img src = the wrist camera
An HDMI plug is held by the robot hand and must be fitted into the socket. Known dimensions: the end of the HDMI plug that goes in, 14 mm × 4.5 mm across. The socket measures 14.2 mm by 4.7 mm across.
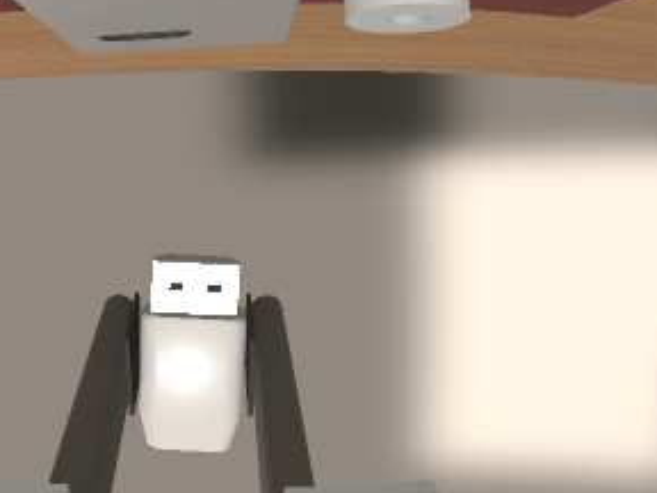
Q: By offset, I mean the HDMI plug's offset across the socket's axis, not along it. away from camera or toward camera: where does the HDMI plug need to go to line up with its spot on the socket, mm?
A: toward camera, 6 mm
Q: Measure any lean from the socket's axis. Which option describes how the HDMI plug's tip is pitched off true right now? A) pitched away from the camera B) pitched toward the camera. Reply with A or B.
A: B
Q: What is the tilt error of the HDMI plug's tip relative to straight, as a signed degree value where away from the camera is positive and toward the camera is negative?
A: -11°
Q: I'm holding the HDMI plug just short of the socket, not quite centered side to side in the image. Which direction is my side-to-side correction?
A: Leftward.
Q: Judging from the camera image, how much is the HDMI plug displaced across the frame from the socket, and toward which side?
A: 7 mm toward the right
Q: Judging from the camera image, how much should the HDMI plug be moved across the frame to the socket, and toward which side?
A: 7 mm toward the left
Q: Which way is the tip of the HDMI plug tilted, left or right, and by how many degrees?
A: Right, 5 degrees
